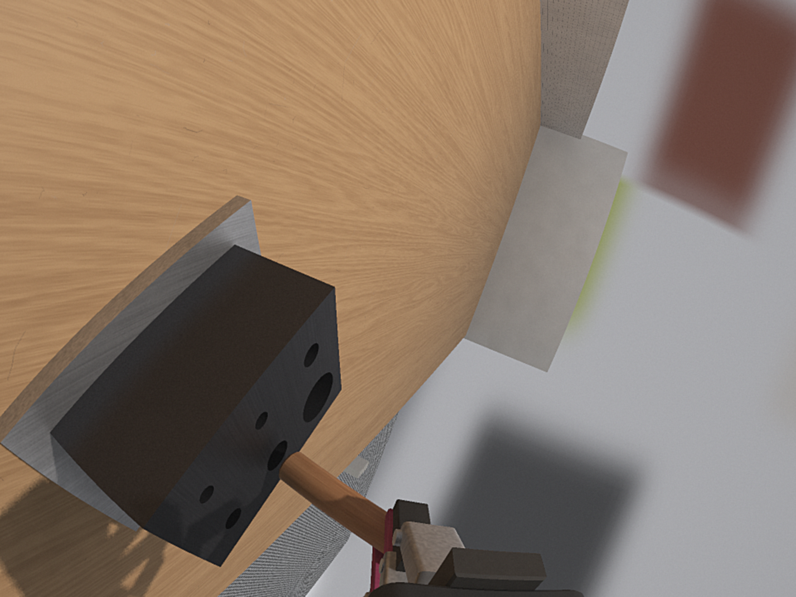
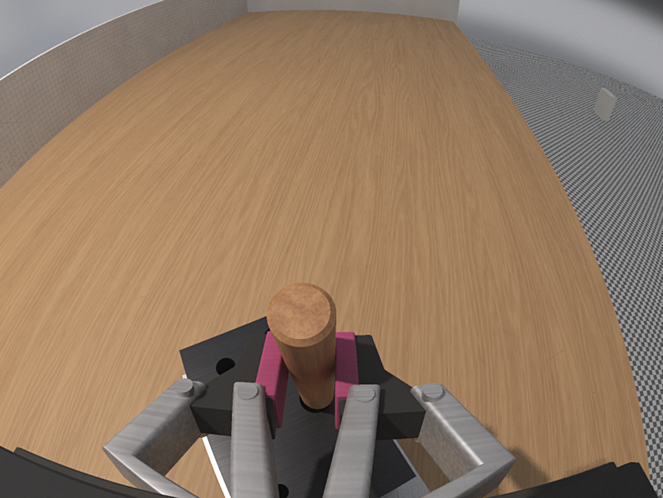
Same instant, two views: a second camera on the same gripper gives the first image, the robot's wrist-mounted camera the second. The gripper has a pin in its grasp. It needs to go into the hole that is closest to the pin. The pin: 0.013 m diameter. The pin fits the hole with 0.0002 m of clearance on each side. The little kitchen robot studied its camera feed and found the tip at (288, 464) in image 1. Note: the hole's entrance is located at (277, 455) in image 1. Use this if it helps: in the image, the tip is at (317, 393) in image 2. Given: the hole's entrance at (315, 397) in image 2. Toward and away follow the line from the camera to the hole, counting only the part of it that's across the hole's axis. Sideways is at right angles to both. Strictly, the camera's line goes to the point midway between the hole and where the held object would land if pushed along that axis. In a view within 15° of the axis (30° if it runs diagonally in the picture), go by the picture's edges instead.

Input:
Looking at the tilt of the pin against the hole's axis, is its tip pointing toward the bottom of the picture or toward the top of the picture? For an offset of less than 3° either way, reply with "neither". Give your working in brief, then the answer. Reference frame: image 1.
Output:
Tip at (288, 464)
30 mm back along its center line: (352, 510)
If it were straight, that would be at (359, 502)
The difference has a component of 10.0 px toward the bottom of the picture
At about 2.75 px/mm, that's 10.0 / 2.75 = 3.6 mm
Its rear end leans asin(3.6 / 30) = 7° that way, so its tip points toward the top of the picture
So: up

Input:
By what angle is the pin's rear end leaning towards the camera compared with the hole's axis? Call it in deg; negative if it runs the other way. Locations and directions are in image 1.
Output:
6

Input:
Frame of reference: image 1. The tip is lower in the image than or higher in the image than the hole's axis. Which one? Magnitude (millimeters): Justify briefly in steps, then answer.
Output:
Tip at (288, 464), hole at (277, 455)
Gap along the axis ≈ 5.3 mm
Pushed straight in, it lands at (277, 457)
Its miss has a component of 1.7 px toward the bottom of the picture
Scale that way ≈ 2.58 px/mm
Offset = 1.7 / 2.58 = 0.7 mm
So: lower, 0.7 mm
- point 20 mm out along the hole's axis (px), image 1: (322, 481)
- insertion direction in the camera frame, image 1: [-0.90, -0.37, 0.25]
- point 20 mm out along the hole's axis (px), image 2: (313, 380)
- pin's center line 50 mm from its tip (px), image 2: (310, 360)
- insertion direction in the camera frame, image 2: [0.00, 0.68, 0.74]
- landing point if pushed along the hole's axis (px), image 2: (318, 397)
